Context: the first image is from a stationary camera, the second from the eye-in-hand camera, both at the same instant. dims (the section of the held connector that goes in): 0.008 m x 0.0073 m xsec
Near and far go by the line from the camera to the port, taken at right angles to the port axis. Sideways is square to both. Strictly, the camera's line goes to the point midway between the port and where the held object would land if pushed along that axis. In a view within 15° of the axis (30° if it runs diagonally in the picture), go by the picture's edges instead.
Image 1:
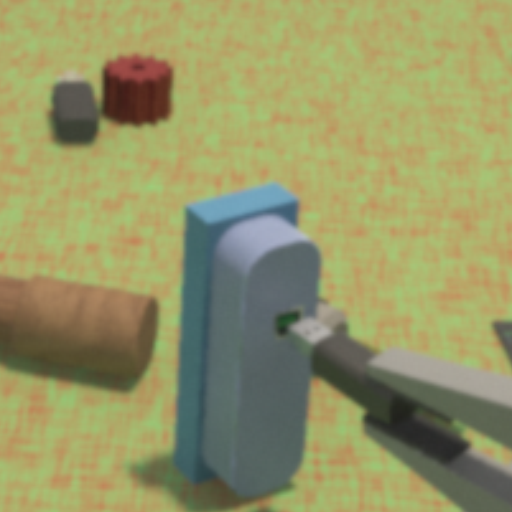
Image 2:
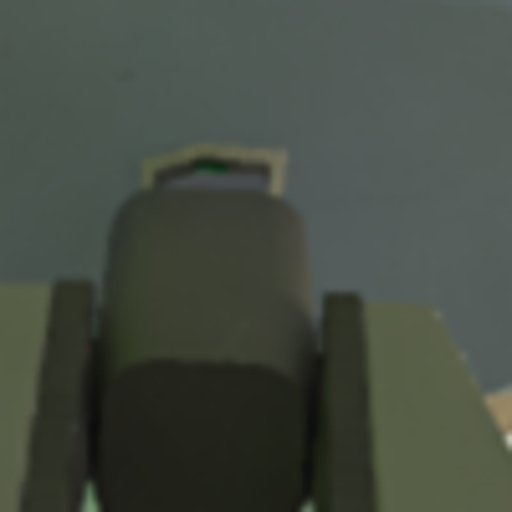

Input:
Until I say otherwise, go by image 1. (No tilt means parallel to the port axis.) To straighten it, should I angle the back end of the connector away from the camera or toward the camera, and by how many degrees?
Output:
Toward the camera, 4 degrees

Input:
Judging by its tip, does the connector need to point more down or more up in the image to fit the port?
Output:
up

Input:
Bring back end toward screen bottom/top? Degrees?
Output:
Toward screen bottom, 4°
